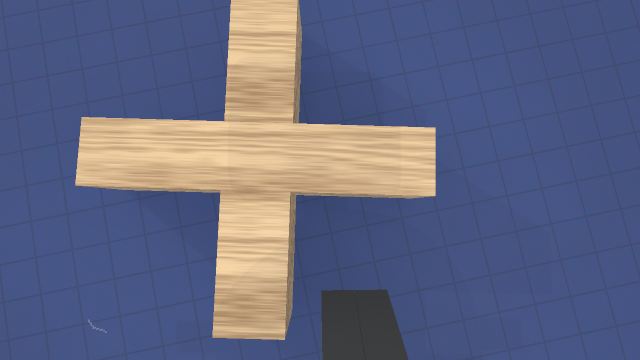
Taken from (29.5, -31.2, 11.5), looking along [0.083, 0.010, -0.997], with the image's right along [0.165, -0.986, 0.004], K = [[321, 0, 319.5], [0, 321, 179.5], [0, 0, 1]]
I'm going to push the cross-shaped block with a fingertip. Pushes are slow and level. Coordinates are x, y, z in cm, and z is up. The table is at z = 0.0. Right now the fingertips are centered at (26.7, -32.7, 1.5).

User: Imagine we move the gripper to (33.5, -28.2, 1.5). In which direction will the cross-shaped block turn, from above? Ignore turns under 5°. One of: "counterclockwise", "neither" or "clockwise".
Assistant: counterclockwise

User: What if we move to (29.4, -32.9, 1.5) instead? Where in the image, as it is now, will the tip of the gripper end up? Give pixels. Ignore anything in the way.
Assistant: (373, 219)

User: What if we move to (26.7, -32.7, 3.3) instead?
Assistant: (360, 331)
